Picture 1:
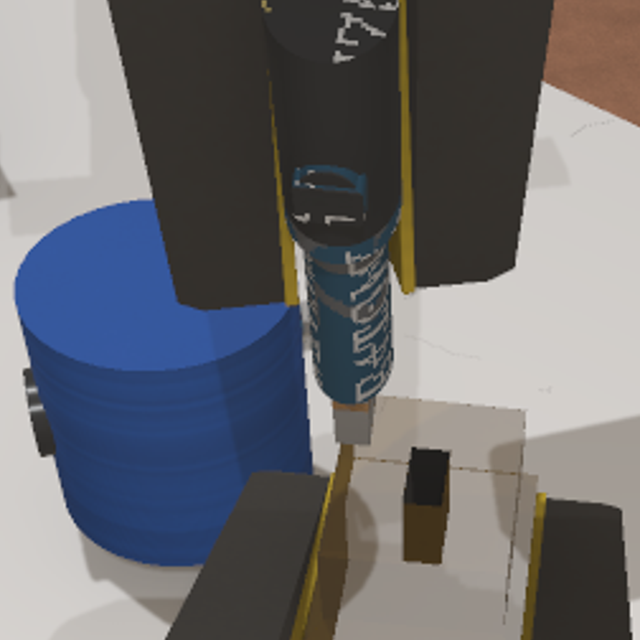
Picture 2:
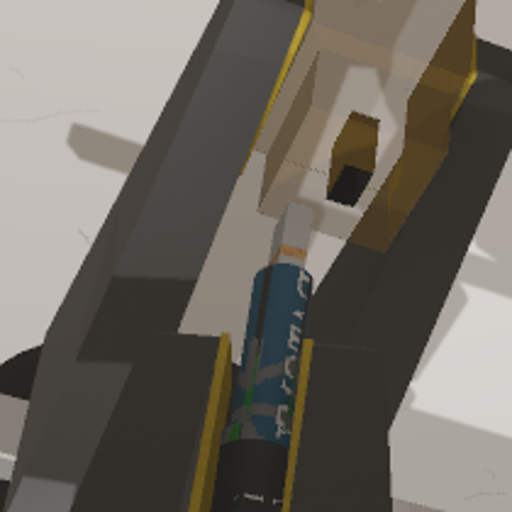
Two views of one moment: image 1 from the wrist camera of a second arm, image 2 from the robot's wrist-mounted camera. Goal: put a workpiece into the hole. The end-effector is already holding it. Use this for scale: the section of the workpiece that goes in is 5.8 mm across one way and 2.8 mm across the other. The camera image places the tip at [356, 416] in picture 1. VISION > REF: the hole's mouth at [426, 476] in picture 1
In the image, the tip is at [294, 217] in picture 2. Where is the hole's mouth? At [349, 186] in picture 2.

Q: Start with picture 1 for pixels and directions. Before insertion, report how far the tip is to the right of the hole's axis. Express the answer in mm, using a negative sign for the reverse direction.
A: -6

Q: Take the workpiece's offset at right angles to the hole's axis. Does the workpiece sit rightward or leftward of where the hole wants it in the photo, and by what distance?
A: Leftward, 6 mm

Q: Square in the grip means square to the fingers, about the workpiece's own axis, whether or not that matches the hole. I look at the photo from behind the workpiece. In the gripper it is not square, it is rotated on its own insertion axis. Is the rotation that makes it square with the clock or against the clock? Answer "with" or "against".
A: against

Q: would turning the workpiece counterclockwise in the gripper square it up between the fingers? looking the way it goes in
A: yes

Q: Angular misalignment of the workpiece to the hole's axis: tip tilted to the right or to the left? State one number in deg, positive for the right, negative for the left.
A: 0

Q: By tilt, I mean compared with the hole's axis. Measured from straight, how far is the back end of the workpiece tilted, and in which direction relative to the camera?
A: 10°, toward the camera

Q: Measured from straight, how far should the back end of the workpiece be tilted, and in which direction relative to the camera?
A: 10°, away from the camera

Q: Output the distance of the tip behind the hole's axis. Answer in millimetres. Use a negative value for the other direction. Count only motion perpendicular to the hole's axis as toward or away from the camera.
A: 1

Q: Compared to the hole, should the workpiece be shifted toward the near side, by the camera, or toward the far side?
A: Toward the near side, 1 mm.
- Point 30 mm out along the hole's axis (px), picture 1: [426, 197]
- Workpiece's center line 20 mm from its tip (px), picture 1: [347, 260]
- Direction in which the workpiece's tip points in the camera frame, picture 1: [-0.13, 0.47, 0.87]
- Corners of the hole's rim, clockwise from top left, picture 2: [345, 163], [374, 173], [353, 208], [325, 199]
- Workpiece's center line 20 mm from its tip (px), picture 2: [266, 386]
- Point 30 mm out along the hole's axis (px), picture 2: [322, 413]
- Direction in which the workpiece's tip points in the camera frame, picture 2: [0.10, -0.91, 0.41]
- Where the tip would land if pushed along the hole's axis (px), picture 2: [300, 170]
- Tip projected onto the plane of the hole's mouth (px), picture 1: [359, 470]

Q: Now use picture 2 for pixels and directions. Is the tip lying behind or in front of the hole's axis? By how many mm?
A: In front, 1 mm
